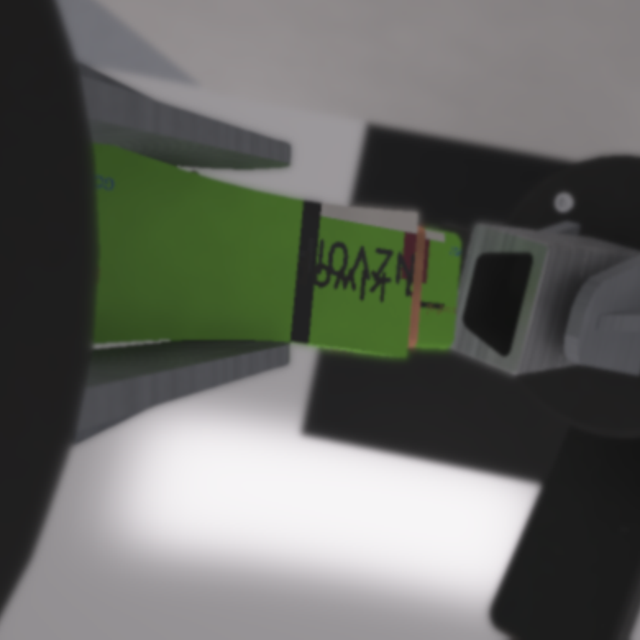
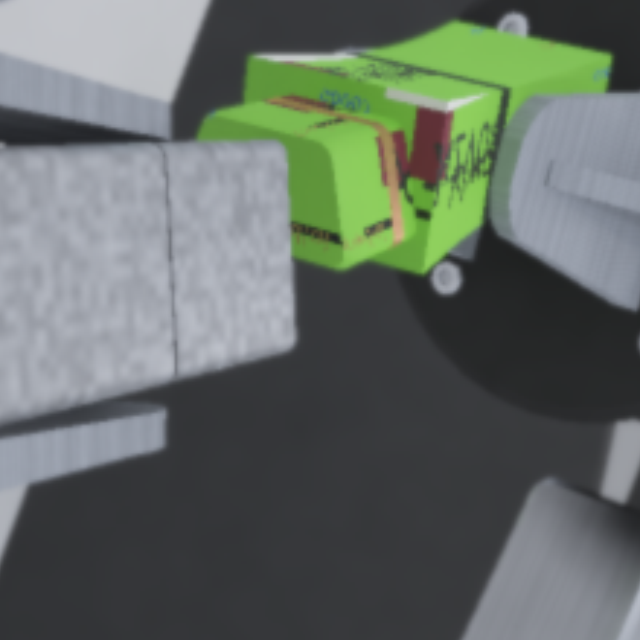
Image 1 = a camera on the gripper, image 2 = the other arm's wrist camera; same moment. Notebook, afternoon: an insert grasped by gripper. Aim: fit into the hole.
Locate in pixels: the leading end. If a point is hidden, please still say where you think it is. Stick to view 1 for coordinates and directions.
(433, 290)

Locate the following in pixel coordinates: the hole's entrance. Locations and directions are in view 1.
(495, 297)

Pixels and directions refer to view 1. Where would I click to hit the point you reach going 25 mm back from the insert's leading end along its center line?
(313, 276)

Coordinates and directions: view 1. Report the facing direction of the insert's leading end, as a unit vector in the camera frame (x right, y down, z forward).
[0.64, 0.13, 0.76]

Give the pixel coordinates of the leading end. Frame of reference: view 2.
(260, 187)

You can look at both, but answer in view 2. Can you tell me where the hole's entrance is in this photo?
(169, 245)

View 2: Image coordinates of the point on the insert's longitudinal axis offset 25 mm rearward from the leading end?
(388, 146)

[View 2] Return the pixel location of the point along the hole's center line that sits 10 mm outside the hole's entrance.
(243, 236)

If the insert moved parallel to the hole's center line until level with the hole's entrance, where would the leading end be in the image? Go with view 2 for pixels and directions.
(166, 194)

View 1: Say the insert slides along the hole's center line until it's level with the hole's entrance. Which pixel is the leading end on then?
(476, 291)

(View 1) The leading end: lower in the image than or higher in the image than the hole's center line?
Higher

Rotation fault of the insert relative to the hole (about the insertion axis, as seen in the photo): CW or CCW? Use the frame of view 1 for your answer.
CCW

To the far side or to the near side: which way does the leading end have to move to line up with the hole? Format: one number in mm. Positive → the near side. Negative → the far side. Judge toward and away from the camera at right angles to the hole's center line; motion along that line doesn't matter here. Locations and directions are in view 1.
3.9

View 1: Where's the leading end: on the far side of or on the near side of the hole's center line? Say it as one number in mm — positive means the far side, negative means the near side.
3.9

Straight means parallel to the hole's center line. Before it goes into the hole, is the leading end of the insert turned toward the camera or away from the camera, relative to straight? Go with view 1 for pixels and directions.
toward

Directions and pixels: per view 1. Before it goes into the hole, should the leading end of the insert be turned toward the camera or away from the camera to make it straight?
away

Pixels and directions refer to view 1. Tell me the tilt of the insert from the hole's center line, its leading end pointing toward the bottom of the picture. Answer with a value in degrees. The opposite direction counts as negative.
5

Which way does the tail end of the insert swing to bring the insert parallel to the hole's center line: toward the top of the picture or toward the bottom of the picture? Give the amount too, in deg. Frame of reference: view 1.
5° down

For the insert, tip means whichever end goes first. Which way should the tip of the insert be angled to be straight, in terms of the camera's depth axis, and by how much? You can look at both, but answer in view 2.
Away from the camera, 2°
